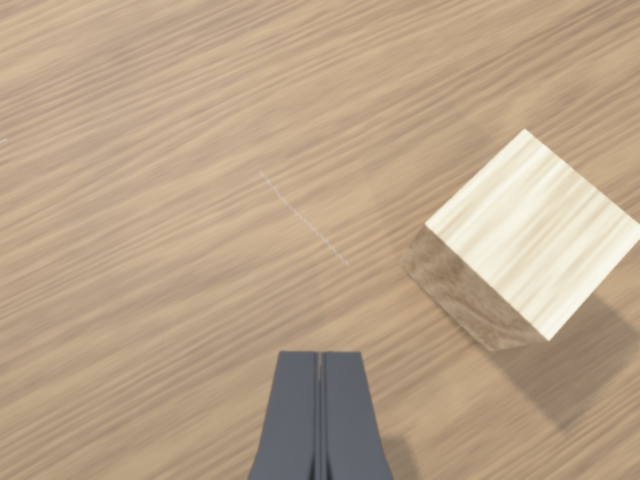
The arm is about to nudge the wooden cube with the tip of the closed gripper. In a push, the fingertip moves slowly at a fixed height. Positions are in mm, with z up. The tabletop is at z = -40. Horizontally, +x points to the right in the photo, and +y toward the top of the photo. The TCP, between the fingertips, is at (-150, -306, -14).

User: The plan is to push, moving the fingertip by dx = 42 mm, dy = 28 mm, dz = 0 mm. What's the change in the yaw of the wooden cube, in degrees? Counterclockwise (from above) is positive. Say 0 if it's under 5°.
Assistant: 0

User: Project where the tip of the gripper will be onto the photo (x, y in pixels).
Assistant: (497, 253)

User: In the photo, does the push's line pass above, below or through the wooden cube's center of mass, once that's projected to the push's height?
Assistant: Through it
